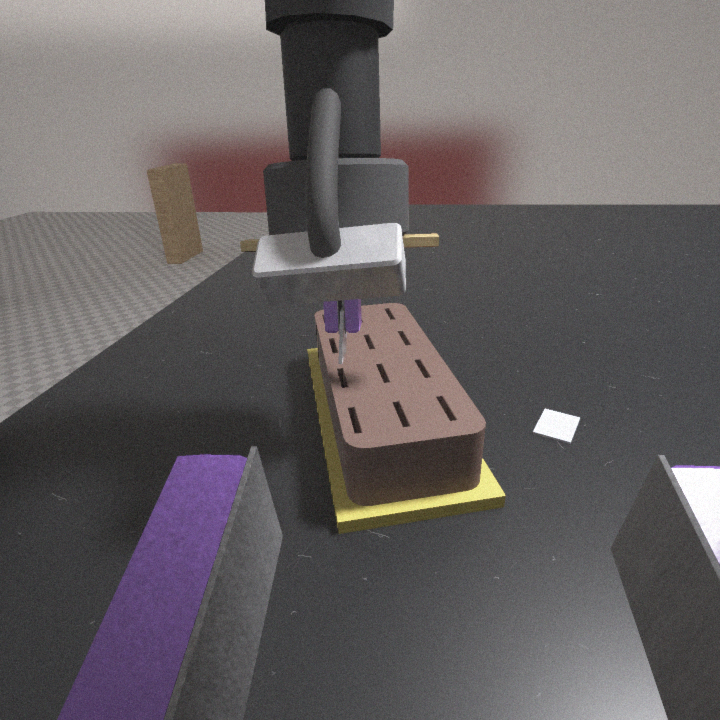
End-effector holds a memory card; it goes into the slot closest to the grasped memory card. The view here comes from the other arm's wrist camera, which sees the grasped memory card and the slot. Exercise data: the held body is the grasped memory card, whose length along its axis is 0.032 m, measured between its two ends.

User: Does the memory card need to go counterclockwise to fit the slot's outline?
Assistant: Yes
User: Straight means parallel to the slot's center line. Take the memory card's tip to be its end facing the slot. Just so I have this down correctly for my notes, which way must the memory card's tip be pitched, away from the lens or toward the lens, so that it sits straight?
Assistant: Away
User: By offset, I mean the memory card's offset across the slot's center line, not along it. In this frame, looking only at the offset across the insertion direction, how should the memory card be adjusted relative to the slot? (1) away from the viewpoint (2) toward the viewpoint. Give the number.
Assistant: 1
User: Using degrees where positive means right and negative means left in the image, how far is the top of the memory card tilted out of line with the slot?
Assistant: 5°
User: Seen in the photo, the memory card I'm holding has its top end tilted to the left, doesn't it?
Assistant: No
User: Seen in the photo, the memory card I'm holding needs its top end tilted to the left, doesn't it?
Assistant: Yes
